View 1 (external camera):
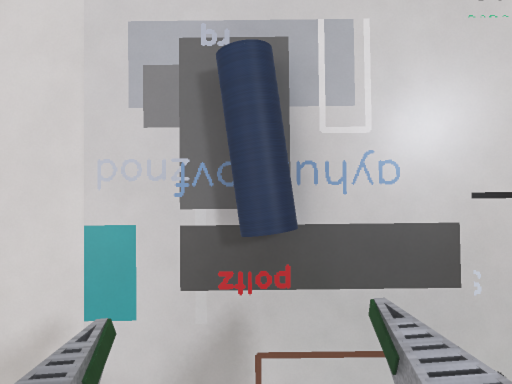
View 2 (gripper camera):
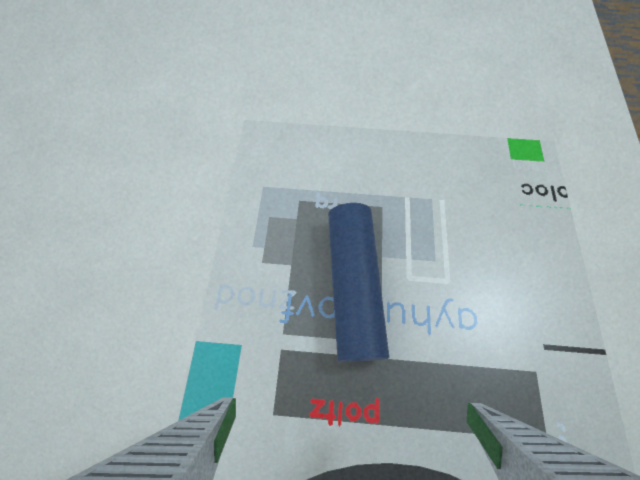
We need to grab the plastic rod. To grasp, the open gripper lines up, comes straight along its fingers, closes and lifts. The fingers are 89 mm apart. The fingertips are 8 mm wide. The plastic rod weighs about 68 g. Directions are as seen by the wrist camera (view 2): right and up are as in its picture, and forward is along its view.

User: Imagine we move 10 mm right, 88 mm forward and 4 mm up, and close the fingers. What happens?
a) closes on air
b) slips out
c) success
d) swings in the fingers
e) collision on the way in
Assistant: c
